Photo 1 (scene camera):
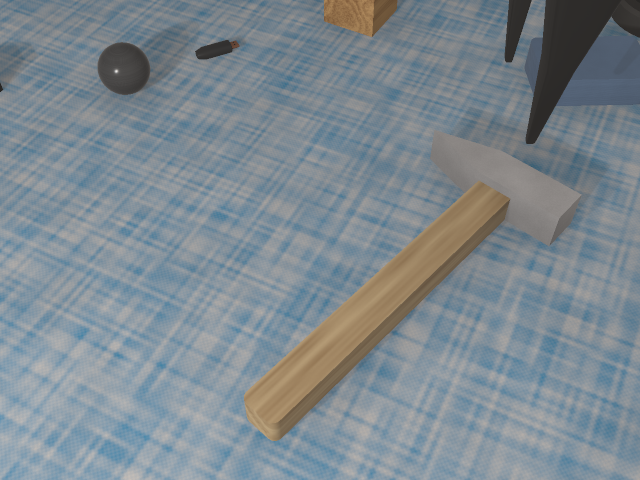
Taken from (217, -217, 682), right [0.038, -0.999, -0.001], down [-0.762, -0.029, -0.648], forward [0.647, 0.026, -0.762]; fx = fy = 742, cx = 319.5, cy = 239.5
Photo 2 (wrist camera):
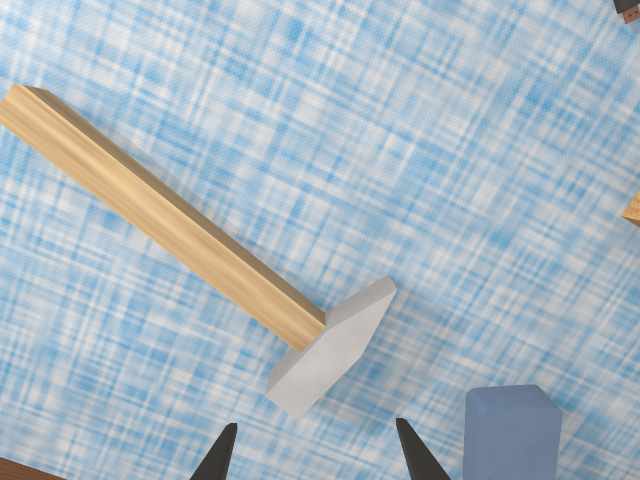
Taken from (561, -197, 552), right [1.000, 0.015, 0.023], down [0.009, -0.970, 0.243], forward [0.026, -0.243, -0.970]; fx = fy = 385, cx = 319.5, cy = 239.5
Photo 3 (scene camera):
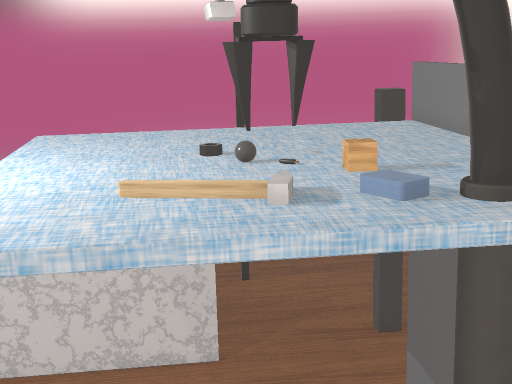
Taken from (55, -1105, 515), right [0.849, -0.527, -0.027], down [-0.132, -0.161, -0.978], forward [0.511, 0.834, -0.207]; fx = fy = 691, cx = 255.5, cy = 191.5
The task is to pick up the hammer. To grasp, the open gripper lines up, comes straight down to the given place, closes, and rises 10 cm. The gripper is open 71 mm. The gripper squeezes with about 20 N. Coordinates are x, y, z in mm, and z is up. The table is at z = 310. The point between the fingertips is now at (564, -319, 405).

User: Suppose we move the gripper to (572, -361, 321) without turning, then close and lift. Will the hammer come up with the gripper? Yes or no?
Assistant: No
